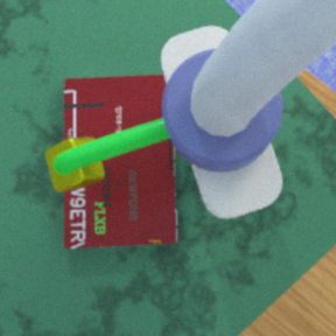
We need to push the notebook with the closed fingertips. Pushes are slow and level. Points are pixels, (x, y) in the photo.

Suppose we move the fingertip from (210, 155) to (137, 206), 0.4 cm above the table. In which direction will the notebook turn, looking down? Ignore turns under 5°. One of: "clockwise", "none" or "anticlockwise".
clockwise

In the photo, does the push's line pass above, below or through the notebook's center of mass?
Below it

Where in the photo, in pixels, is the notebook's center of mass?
(120, 159)

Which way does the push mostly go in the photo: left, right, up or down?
left
